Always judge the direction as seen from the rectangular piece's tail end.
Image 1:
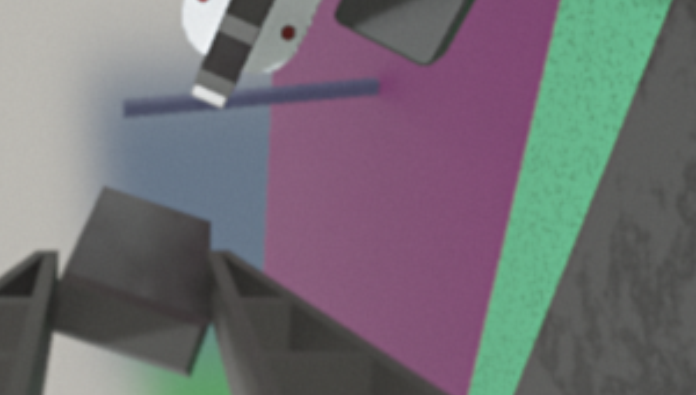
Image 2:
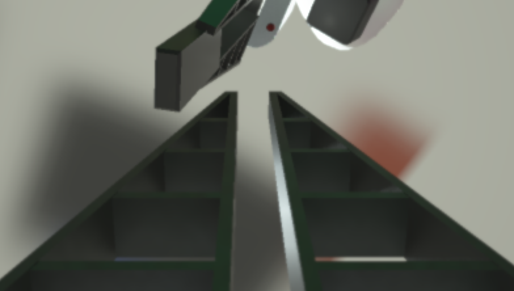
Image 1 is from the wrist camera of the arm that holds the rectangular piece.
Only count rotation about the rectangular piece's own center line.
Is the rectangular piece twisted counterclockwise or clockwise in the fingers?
Clockwise
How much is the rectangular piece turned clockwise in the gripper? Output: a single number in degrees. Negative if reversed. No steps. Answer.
18
